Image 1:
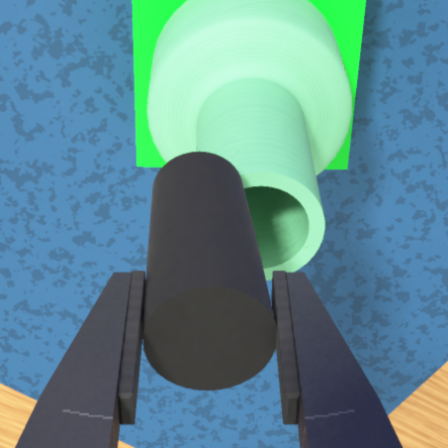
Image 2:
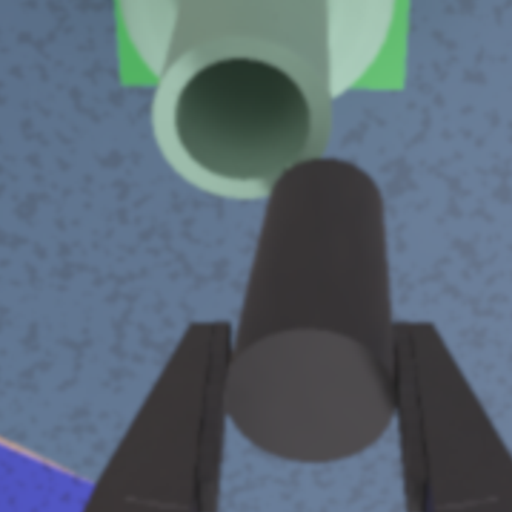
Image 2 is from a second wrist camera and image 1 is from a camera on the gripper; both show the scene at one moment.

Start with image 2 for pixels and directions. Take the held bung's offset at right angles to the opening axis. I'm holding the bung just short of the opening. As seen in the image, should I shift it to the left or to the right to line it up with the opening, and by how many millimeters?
To the left, 13 mm
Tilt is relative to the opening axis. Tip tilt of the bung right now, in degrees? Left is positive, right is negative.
-3°
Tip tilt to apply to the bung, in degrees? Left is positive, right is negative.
+3°
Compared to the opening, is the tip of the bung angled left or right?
Right.
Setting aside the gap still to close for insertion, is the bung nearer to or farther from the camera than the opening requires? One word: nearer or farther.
farther
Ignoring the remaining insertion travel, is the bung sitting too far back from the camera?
Yes.
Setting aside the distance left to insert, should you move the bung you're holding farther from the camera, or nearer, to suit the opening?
Nearer
